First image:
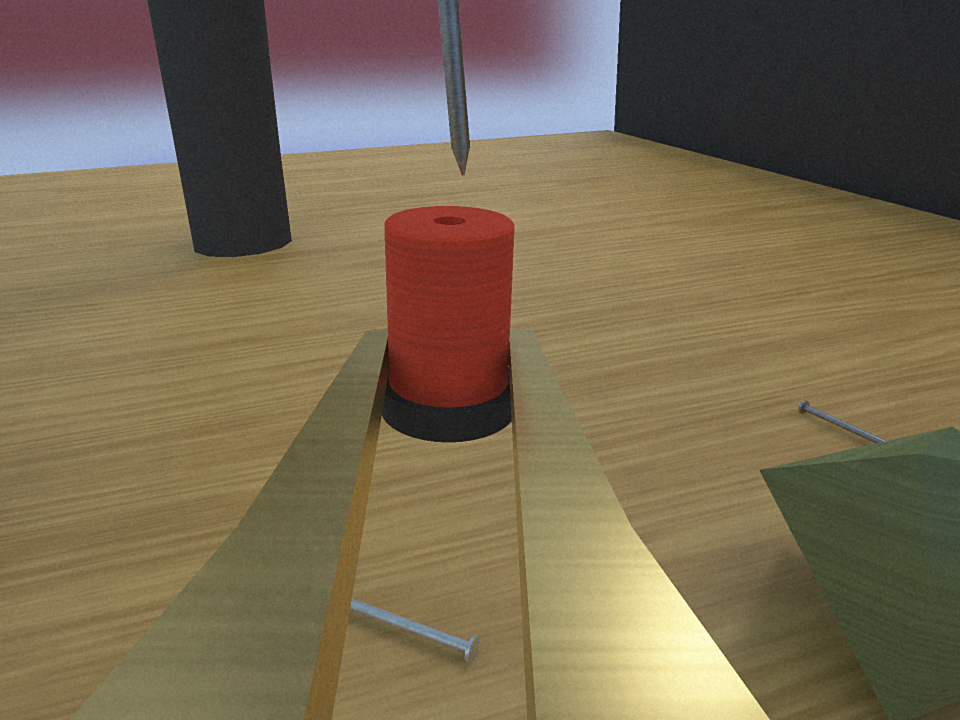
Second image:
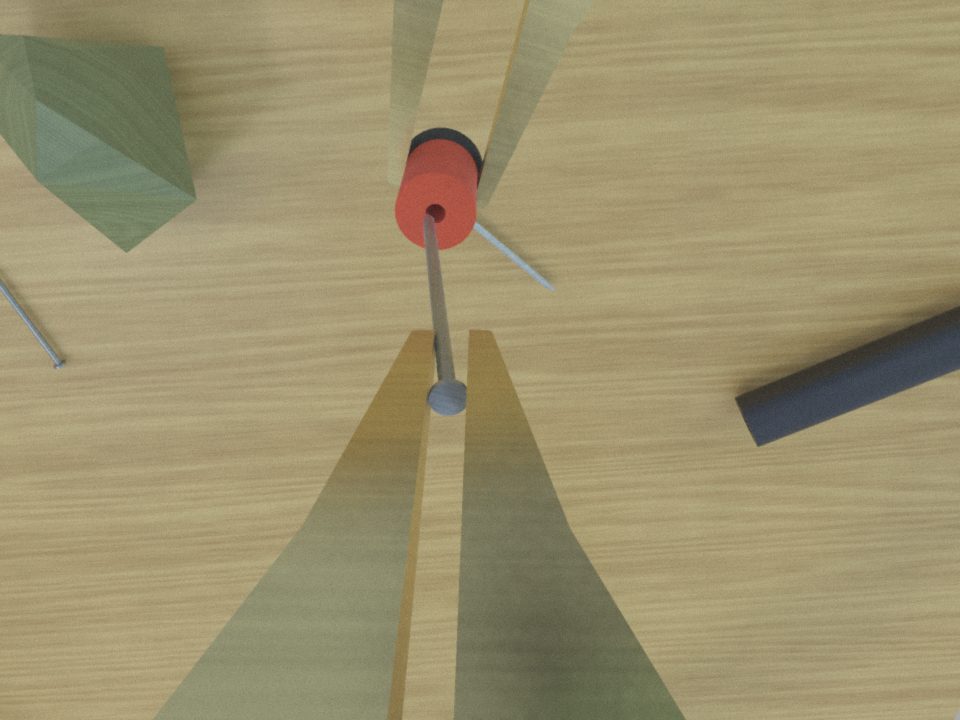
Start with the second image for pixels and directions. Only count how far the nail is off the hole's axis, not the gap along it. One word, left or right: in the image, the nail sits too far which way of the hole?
left
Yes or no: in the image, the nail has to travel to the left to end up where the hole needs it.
No
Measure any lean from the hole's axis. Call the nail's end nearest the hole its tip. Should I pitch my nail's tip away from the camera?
No.
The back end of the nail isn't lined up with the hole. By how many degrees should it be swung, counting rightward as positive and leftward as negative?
-6°
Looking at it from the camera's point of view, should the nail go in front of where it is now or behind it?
behind
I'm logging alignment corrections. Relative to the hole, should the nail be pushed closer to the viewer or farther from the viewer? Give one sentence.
It should be pushed farther from the viewer.
